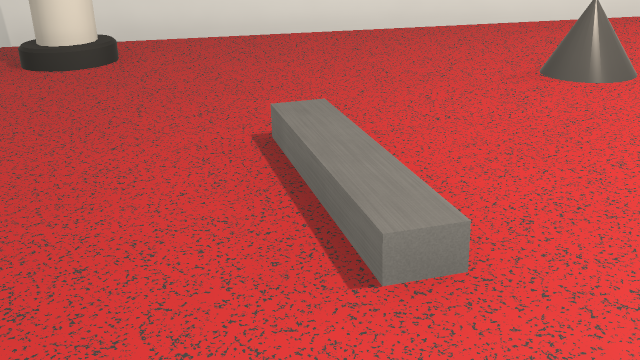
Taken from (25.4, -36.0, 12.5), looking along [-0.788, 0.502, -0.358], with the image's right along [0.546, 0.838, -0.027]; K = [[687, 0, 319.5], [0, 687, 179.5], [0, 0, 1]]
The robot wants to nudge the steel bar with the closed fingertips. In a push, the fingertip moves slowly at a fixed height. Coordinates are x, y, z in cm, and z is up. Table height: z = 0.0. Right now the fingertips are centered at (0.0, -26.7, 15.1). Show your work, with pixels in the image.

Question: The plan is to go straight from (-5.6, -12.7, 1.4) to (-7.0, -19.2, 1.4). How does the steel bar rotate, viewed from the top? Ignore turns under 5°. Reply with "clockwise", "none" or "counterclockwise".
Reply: Center of mass: (346, 168)
Path: (369, 118) to (259, 133)
Looking along the push, its line passes 6.2 cm right of the center of mass.
Pushing on the right turns it counterclockwise.
Answer: counterclockwise
